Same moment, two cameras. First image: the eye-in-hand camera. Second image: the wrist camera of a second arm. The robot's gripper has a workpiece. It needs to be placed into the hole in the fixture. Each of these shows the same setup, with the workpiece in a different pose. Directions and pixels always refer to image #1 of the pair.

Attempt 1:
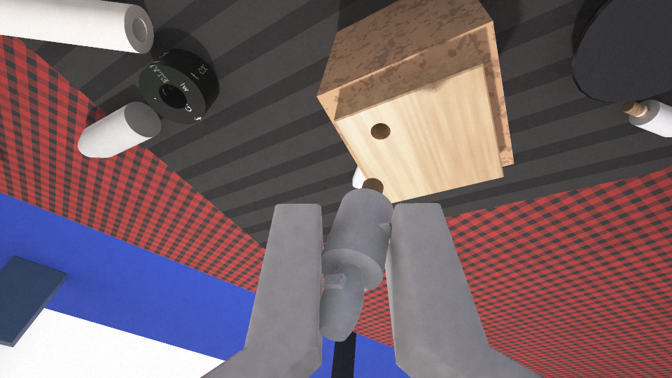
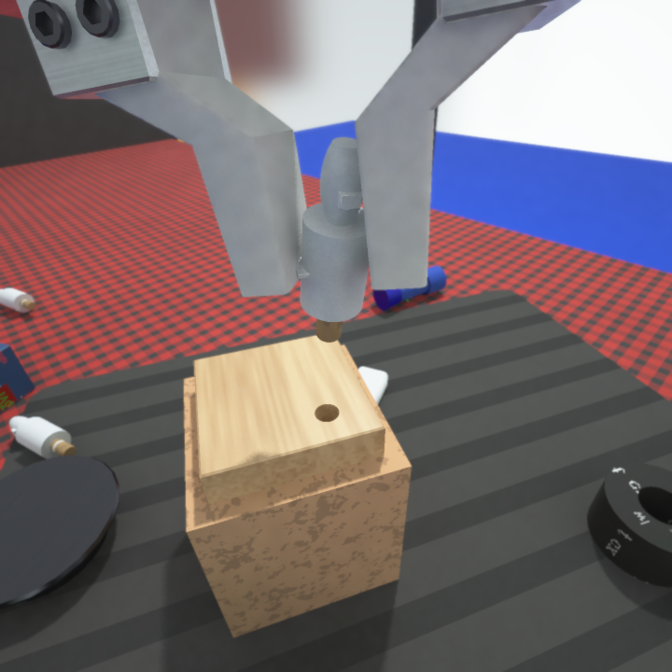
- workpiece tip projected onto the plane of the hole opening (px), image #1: (375, 130)

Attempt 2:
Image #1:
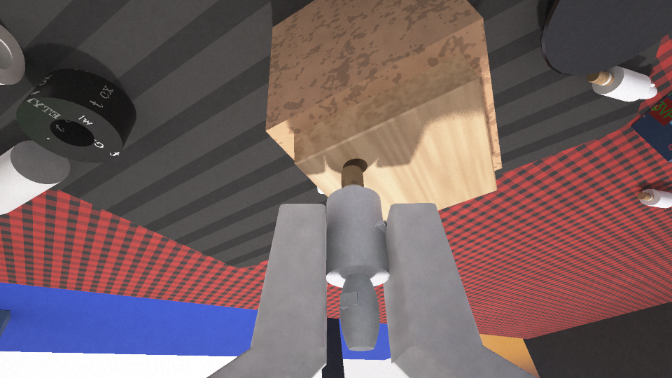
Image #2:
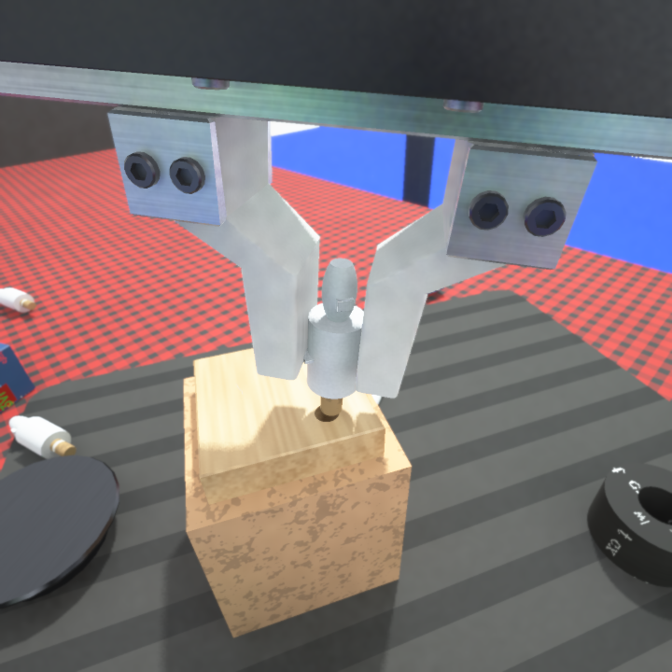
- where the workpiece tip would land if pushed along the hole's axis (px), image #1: (351, 170)
